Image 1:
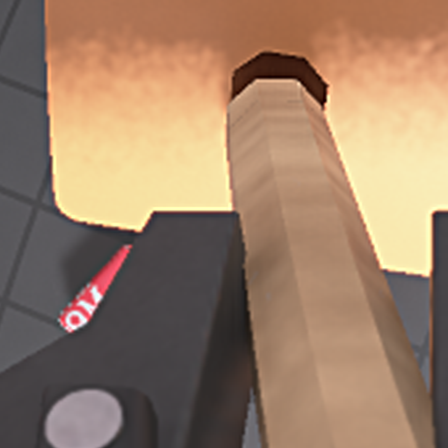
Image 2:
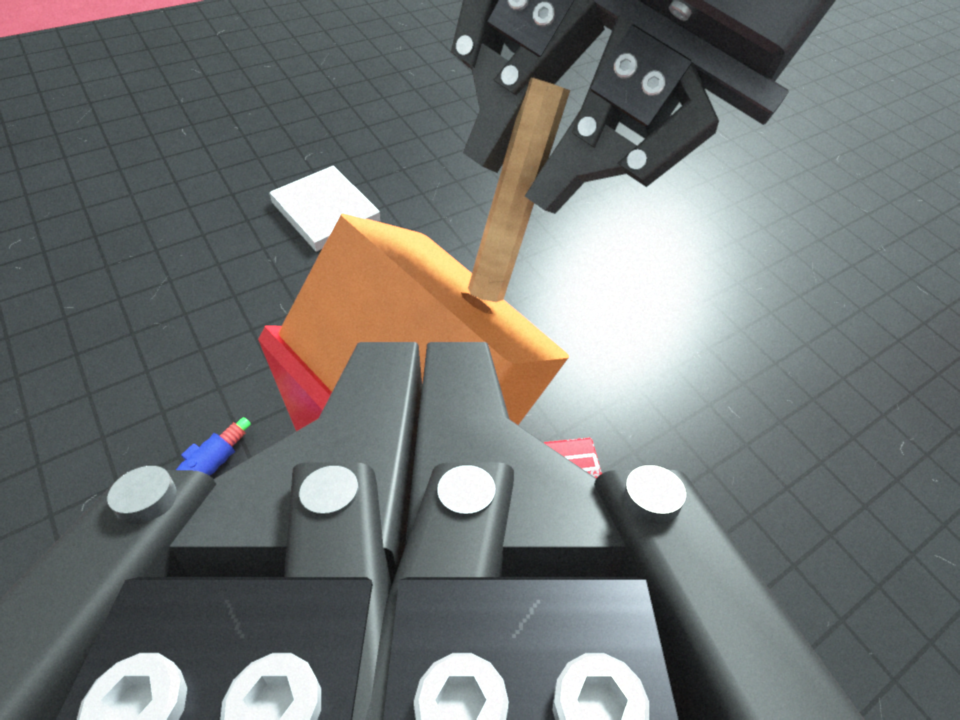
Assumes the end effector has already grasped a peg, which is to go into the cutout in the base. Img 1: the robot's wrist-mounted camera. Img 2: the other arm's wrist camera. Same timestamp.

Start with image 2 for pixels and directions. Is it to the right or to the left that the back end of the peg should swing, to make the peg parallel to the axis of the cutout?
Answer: right

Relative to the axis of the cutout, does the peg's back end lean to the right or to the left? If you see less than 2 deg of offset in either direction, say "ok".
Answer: left

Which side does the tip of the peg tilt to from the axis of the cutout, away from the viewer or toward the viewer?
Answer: away

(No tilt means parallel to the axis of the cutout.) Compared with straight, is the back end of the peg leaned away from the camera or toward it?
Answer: Toward the camera

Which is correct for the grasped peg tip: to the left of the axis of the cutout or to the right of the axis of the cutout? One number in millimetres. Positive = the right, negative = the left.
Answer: 0.7

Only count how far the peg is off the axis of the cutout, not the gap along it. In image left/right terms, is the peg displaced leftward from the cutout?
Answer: No

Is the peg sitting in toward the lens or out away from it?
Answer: out

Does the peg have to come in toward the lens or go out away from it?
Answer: in
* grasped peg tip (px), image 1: (273,124)
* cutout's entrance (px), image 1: (278,95)
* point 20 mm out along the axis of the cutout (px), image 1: (251,204)
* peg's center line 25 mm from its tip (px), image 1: (298,235)
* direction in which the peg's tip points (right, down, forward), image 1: [-0.24, -0.50, 0.83]
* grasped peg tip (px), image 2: (485,294)
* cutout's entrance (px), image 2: (476,303)
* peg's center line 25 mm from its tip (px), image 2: (509,215)
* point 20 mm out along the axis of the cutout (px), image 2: (512,248)
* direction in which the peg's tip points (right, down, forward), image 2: [-0.27, 0.86, 0.43]
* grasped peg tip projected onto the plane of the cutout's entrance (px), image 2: (479,303)
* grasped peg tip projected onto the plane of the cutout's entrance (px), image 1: (277,107)

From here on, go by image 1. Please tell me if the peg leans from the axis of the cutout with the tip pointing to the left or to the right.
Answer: left

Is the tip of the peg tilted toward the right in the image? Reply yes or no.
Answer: no
